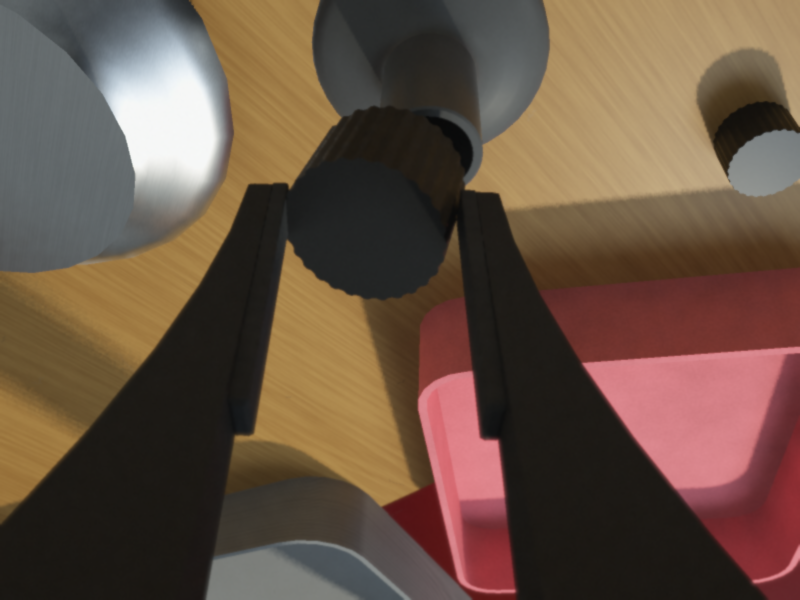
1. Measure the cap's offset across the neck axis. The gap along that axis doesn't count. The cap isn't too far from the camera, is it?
Yes, it is.
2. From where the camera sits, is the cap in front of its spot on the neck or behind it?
behind
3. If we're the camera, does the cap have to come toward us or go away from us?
toward us
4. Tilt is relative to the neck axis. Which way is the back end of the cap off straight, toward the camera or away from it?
Toward the camera, by 4.9°.
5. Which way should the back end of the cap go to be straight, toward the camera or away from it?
Away from the camera, by 4.9°.
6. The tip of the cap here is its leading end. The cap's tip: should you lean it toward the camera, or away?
toward
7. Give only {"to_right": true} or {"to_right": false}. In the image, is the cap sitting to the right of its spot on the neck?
{"to_right": false}
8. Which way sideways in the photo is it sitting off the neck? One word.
left
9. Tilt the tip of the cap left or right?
Left
